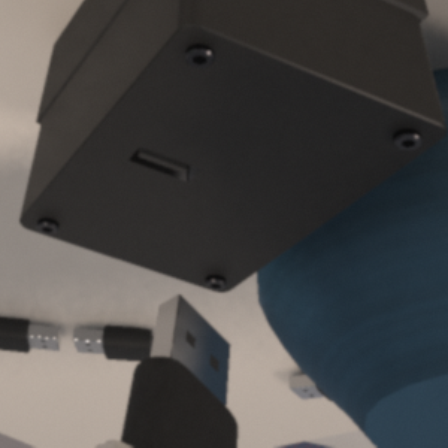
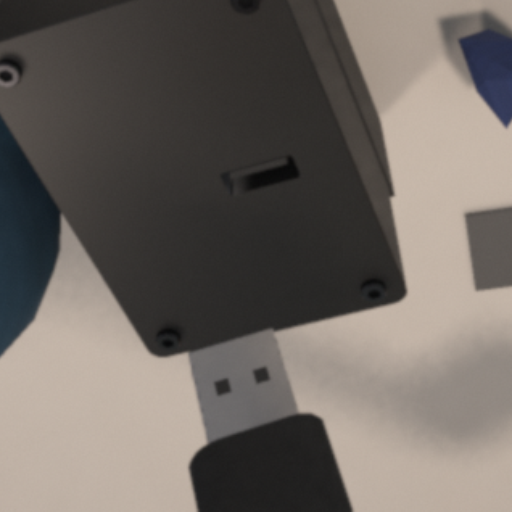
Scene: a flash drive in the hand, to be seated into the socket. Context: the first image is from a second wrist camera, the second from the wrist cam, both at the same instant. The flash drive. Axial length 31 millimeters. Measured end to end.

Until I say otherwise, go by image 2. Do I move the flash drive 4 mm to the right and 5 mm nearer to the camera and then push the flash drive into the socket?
No. Swing the flash drive's back end 17° to the left and 10° nearer to the camera, pivoting on its tip. Turn it 18° anticlockwise, as seen from its back end. Then make that move, and slide it straight in.

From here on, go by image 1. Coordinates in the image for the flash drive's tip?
(194, 324)

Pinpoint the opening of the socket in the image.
(164, 164)

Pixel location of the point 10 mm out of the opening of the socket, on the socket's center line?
(160, 217)

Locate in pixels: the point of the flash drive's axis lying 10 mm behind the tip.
(187, 384)

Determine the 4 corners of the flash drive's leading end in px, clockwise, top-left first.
(158, 304), (179, 292), (231, 343), (209, 355)

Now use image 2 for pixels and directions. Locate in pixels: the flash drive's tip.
(231, 346)

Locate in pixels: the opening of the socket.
(260, 175)

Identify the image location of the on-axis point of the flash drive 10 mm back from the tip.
(251, 423)

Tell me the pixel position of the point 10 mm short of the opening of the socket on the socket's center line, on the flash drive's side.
(260, 223)

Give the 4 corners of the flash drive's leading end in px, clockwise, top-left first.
(188, 351), (272, 326), (272, 342), (189, 367)

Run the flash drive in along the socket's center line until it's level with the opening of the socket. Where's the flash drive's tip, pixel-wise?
(237, 199)

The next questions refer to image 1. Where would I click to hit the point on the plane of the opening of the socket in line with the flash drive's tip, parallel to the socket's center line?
(200, 165)
